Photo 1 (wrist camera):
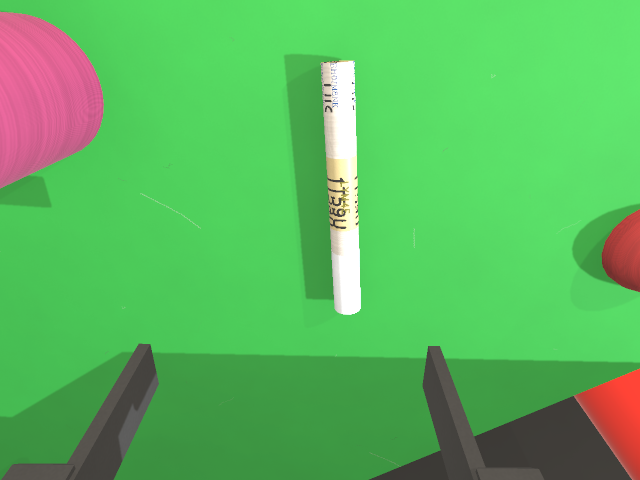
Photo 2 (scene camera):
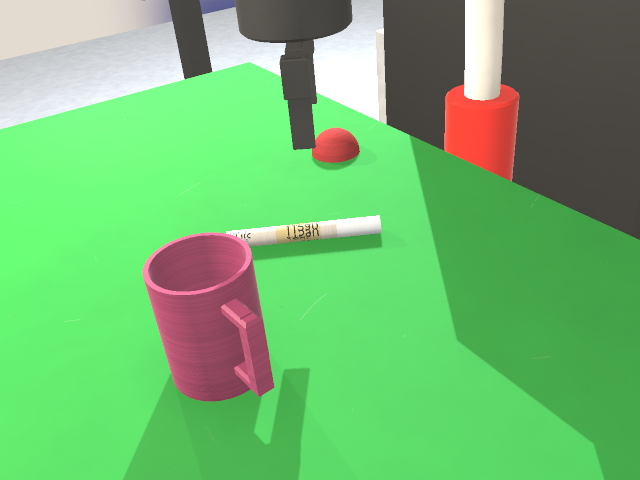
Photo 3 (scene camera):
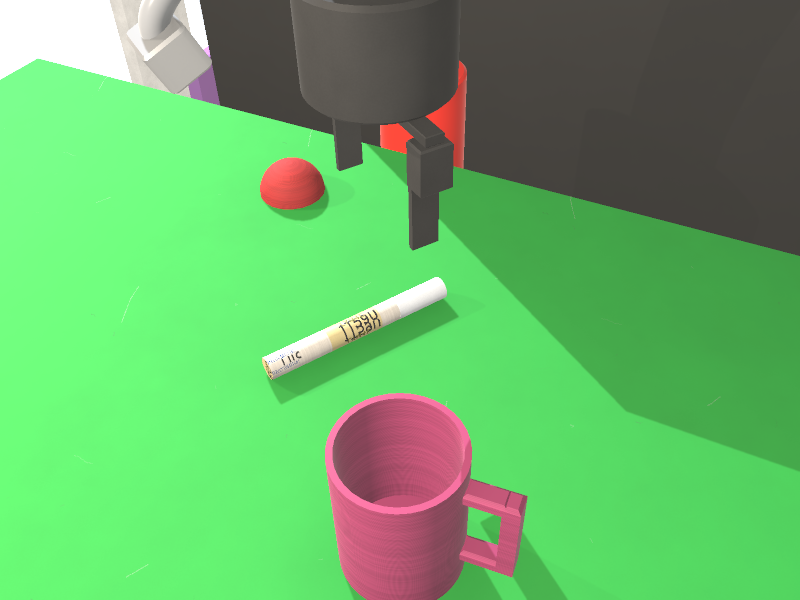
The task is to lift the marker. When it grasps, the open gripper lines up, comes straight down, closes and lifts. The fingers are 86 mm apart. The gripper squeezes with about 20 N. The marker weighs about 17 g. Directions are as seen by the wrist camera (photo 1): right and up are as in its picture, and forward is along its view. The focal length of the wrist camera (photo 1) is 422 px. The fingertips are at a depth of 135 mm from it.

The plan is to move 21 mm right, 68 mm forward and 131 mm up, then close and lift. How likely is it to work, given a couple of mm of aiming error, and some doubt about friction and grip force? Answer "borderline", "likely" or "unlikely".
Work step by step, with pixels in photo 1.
Open fingertips: (254, 49) and (432, 50)
Their height above the table: 2 mm
Way in: clear.
The fingers overlap it by 14 mm from their tips.
Width at the pads: 15 mm
Once gripped, the pads press on it head-on.
Weight: about 17 g
Center of mass: (343, 201), 70 mm horizontally from the middle of where it's gripped
The pads can hold that.
Answer: likely

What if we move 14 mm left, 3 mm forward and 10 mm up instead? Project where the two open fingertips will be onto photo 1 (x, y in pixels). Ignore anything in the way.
(118, 330) and (380, 332)

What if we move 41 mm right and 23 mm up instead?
(283, 291) and (552, 293)

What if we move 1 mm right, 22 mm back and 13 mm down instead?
(129, 433) and (449, 436)

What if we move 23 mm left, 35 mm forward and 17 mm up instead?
(132, 295) and (345, 297)

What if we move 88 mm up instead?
(155, 86) and (424, 87)

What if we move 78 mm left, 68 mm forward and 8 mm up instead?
(48, 305) and (227, 306)

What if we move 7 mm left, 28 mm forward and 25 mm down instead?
(167, 404) and (389, 406)

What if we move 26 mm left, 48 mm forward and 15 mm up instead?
(139, 296) and (337, 298)
